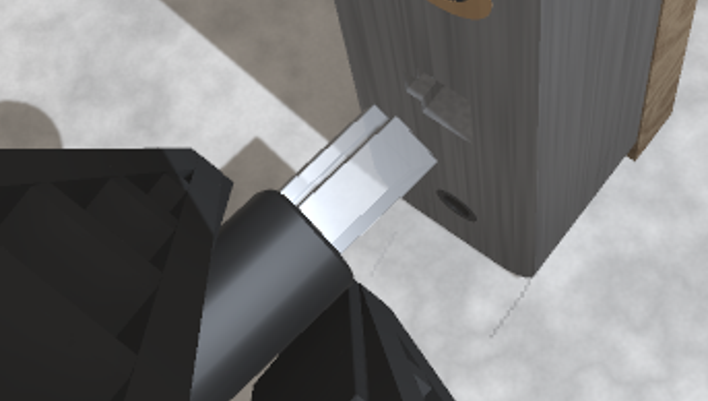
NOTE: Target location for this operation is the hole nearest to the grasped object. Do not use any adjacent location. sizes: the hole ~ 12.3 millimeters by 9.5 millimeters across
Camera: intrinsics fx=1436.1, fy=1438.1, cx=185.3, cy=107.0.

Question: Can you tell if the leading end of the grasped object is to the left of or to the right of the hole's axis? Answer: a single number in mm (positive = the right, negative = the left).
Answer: -1.1
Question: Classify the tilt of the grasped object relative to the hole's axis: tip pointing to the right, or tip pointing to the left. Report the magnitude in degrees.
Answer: Right, 8°
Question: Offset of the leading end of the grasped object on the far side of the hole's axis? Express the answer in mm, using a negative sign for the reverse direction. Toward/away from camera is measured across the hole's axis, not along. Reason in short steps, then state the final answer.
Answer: Tip at (404, 142), hole at (445, 107)
Gap along the axis ≈ 7.6 mm
Pushed straight in, it lands at (445, 91)
Its miss has a component of 12.1 px nearer to the camera
Scale that way ≈ 2.78 px/mm
Offset = 12.1 / 2.78 = 4.4 mm
=> -4.4
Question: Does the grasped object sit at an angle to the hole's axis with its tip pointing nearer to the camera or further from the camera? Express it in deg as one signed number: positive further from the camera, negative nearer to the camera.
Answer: -1
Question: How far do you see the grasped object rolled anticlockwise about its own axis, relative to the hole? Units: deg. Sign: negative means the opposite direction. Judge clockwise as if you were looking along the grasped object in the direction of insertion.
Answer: -26
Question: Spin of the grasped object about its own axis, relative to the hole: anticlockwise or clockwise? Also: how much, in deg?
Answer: Clockwise, 26°
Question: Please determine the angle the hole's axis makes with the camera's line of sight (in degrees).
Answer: 72°
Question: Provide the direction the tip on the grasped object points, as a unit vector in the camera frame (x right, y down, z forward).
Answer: [0.73, -0.66, 0.17]
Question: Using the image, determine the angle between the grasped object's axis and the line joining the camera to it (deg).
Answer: 75°
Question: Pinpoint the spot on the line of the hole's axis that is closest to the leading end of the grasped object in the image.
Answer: (405, 157)
